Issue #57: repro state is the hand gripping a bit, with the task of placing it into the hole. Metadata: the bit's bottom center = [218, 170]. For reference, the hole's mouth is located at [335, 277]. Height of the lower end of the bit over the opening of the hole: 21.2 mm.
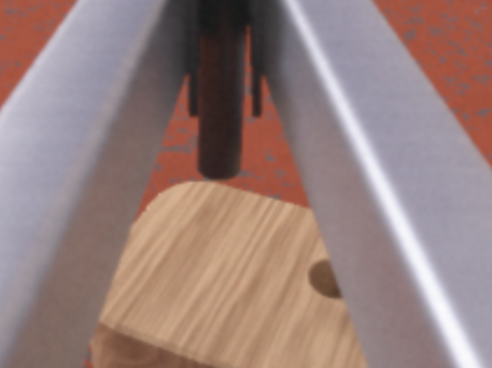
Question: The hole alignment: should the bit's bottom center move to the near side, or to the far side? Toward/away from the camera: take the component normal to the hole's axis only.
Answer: Far side
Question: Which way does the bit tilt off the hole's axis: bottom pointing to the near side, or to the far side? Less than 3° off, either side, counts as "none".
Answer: none
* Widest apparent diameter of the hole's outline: 54 px
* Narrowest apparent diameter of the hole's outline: 39 px
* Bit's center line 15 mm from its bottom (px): [222, 82]
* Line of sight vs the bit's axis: 53°
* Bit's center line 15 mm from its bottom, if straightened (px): [218, 82]
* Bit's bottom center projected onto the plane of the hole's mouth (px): [219, 285]
